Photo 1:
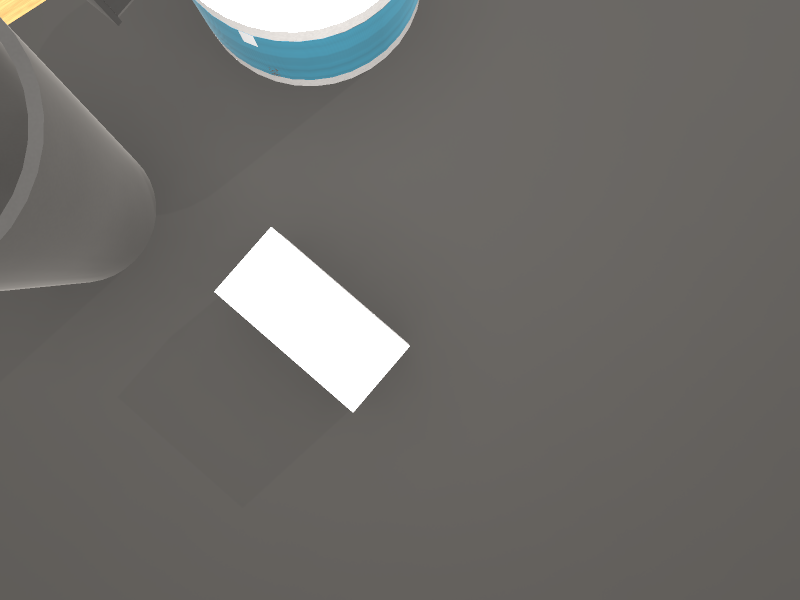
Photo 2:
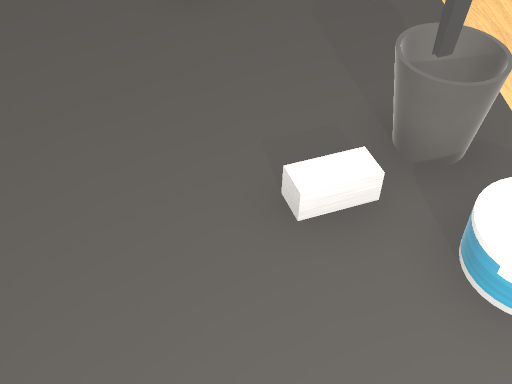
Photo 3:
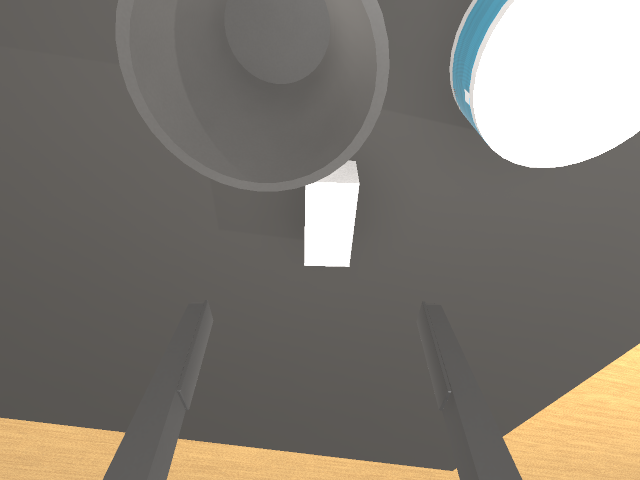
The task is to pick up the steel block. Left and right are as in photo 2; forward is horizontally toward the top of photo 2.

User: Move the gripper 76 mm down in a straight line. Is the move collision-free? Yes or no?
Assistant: Yes
